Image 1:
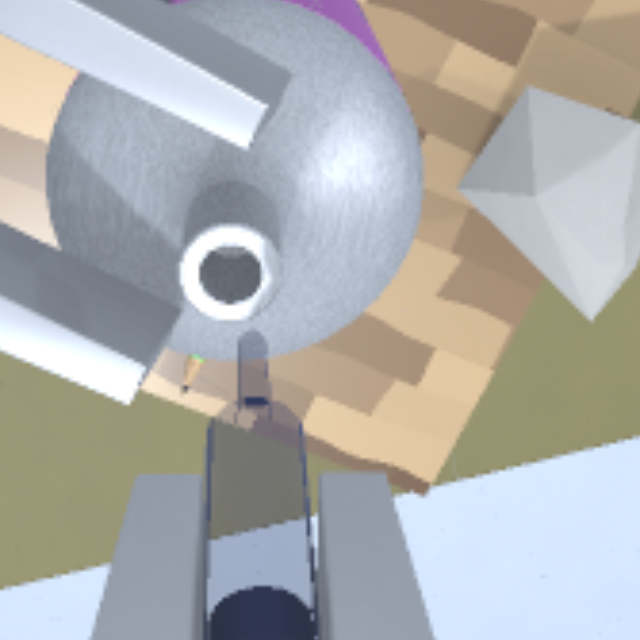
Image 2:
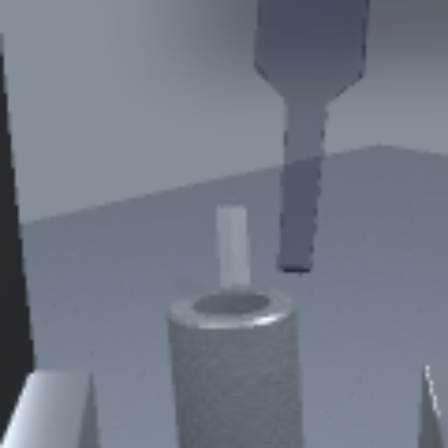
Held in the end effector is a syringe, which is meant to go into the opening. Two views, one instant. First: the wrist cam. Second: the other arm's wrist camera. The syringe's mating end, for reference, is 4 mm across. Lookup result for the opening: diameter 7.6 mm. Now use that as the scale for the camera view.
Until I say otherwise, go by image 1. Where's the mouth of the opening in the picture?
(230, 274)
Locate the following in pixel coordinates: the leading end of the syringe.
(251, 341)
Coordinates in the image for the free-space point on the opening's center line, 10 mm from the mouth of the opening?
(229, 305)
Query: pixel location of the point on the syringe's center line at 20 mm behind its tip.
(255, 439)
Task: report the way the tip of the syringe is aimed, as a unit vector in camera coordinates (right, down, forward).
[-0.02, -0.61, 0.79]
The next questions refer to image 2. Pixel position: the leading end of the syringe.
(294, 270)
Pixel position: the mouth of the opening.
(231, 303)
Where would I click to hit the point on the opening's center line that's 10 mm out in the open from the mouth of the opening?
(224, 202)
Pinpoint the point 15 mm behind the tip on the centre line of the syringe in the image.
(305, 120)
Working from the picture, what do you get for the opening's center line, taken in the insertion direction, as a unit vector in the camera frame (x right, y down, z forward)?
[0.06, 0.93, 0.37]
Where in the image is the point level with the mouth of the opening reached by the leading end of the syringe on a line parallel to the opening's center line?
(295, 283)
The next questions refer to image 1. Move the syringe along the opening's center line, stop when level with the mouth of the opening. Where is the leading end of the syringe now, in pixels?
(251, 337)
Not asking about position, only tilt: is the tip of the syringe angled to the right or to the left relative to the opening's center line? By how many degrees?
1 degree left
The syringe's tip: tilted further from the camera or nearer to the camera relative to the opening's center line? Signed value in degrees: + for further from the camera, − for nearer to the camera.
-8
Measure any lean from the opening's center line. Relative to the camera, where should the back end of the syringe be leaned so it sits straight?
Toward the camera
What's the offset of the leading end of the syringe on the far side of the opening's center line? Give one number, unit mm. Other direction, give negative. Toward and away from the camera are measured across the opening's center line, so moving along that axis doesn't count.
+8.0
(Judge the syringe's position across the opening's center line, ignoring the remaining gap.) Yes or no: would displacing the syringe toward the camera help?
Yes
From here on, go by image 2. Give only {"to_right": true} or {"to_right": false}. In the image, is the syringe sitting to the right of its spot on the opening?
{"to_right": true}
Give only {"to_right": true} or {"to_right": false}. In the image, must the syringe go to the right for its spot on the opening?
{"to_right": false}
